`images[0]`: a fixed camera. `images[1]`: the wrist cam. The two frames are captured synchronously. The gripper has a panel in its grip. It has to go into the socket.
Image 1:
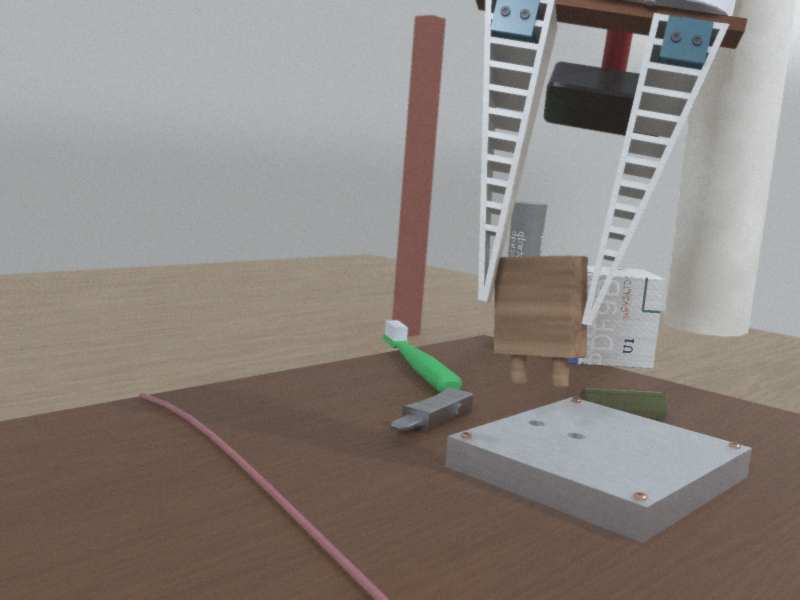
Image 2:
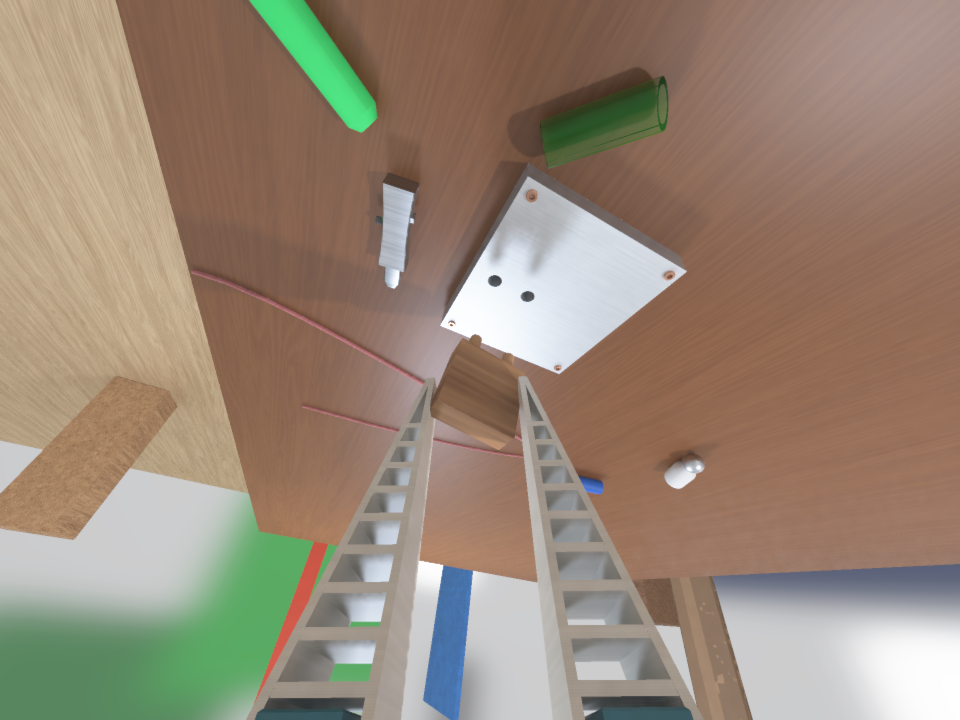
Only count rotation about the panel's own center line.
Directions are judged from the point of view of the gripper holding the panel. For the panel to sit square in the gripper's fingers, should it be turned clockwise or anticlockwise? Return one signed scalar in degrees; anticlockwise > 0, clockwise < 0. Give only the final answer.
+30

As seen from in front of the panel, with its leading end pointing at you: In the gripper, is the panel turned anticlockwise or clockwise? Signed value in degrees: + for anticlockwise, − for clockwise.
+30

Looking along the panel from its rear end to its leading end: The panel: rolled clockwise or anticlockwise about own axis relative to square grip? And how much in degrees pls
clockwise, 30°
